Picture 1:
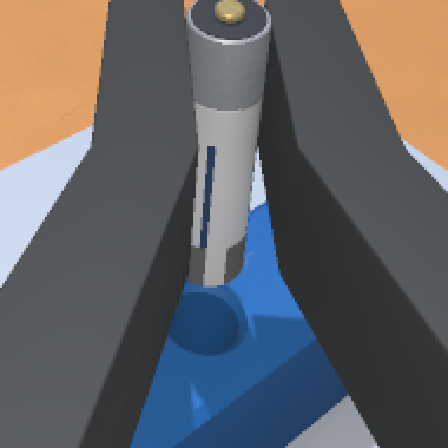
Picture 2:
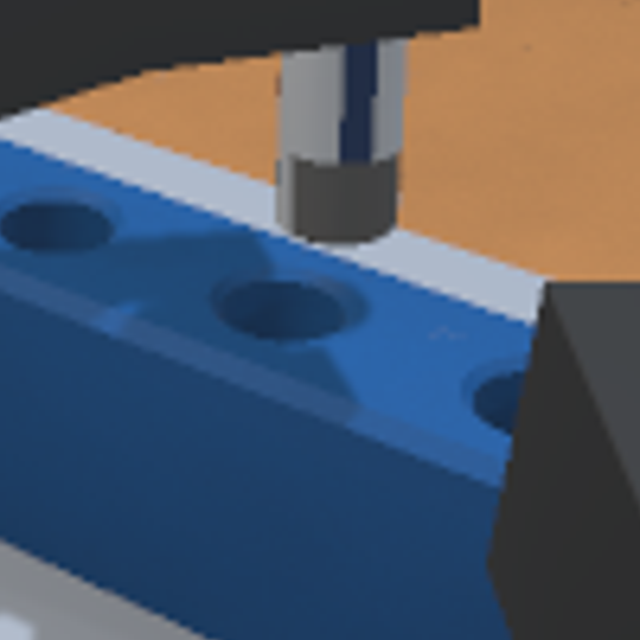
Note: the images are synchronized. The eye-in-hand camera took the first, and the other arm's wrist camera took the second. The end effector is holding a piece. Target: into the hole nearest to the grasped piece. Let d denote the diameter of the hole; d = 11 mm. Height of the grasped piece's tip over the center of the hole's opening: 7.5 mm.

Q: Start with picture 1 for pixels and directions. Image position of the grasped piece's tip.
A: (207, 259)
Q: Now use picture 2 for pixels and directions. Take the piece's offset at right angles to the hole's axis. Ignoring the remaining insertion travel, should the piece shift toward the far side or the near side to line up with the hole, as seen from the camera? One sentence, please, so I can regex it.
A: It should shift toward the near side.
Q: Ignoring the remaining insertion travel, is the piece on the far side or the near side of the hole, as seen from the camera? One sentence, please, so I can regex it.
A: It is on the far side.
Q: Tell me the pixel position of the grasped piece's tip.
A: (335, 222)
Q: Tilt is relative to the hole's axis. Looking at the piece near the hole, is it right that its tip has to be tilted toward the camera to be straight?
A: No
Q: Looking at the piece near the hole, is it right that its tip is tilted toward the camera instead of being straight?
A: Yes
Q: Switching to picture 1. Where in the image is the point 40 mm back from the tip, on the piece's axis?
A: (226, 41)
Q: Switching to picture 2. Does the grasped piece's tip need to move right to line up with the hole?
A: No
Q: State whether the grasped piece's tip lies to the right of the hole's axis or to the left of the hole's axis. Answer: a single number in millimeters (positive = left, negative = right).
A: -4
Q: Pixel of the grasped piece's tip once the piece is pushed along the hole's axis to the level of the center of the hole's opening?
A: (329, 296)
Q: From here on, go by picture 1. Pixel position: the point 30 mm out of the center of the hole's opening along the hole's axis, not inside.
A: (235, 169)
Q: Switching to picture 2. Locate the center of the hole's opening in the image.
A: (282, 302)
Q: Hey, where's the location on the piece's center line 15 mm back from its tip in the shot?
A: (343, 63)
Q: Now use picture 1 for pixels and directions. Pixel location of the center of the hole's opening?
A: (203, 317)
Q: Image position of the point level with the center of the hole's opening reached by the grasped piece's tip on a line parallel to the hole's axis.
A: (199, 293)
